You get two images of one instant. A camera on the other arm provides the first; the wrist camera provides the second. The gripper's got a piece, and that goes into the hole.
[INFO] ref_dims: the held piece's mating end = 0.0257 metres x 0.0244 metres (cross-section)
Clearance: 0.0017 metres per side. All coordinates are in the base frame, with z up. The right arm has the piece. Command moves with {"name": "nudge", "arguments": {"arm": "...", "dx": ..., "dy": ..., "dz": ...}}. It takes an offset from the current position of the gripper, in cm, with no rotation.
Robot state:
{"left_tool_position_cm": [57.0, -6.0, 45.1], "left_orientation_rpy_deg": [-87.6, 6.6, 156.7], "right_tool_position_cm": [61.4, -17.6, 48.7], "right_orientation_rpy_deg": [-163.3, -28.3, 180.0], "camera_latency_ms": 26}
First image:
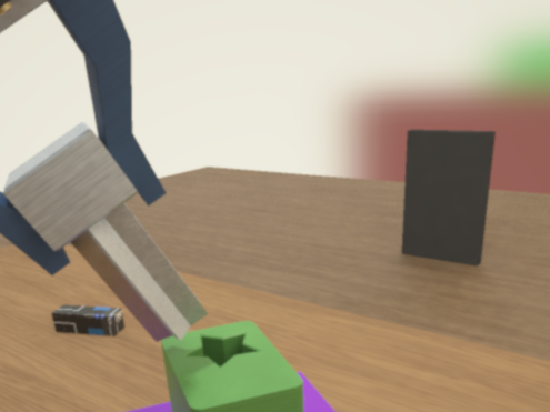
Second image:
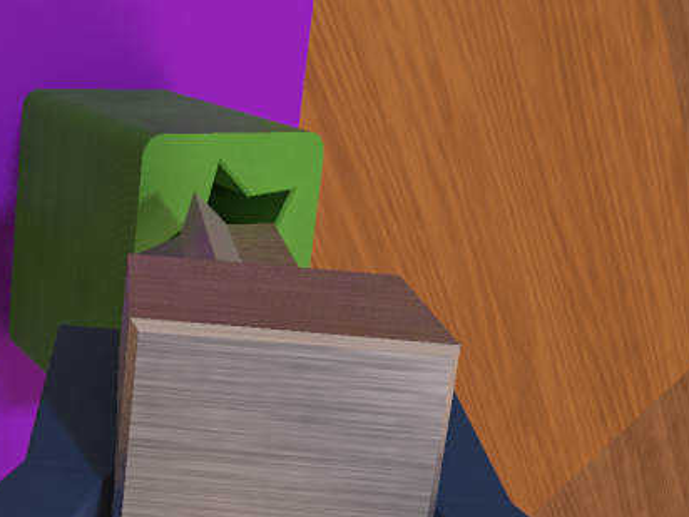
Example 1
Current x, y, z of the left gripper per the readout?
[57.0, -6.0, 45.1]
